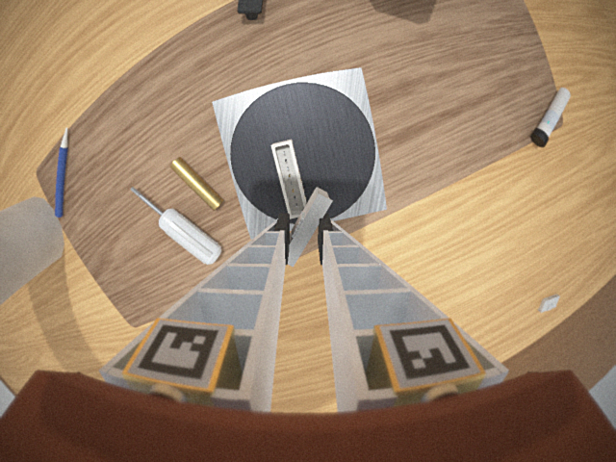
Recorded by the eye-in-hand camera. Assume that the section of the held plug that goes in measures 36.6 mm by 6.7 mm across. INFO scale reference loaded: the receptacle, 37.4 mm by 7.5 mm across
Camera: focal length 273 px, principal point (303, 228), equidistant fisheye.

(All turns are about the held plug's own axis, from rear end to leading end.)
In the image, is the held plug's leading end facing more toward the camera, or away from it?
away
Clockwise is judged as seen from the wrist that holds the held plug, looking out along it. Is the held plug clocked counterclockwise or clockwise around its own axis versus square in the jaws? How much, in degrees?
29 deg clockwise
